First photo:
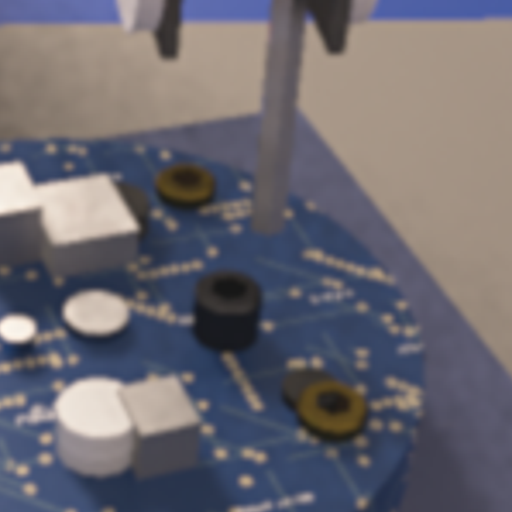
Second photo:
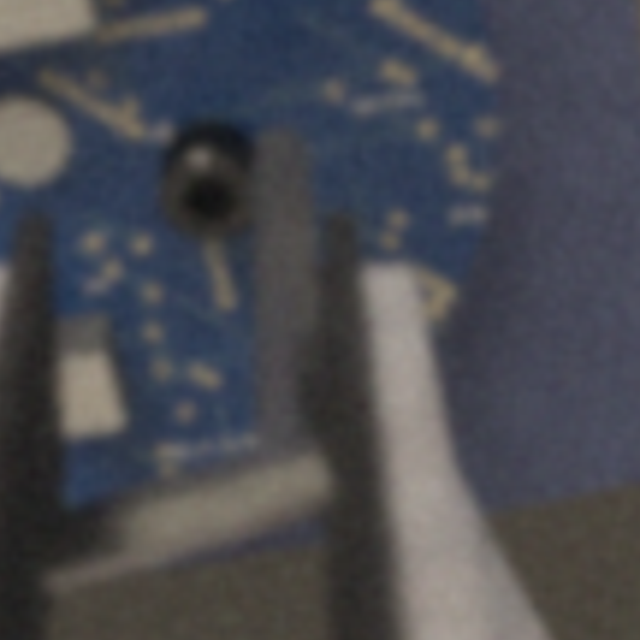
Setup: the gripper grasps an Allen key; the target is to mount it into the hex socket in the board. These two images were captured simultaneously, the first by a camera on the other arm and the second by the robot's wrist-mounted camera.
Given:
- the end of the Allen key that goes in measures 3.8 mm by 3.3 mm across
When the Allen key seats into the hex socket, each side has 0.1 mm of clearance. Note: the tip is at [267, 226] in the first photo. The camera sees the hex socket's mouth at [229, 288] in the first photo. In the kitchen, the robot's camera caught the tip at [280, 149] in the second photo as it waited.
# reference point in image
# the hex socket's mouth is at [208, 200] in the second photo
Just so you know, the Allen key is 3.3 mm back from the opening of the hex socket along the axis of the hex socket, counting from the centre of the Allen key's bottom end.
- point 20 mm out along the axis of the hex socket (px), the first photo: [245, 119]
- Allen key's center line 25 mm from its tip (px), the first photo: [288, 8]
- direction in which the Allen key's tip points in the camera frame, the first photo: [-0.05, 0.83, 0.56]
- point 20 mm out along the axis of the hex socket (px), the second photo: [203, 362]
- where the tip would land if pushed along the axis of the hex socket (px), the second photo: [279, 126]
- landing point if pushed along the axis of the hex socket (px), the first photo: [264, 252]

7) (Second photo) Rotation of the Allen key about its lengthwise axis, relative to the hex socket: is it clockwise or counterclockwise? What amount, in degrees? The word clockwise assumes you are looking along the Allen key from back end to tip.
Unclear from this view: somewhere between 3° counterclockwise and 32° counterclockwise. I'd look again from closer, or from another side.

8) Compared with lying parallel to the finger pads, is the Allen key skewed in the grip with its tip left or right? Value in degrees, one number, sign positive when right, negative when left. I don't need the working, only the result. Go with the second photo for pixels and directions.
0

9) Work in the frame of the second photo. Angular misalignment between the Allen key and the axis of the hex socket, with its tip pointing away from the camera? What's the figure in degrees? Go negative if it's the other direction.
1

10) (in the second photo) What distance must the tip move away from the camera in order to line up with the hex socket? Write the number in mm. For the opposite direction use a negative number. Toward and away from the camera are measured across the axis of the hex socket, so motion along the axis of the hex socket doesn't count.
5.5

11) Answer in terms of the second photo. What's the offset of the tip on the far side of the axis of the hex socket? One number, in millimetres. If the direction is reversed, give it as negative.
-5.5

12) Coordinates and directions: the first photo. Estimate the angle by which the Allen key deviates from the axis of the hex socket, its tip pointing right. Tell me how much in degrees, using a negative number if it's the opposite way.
0
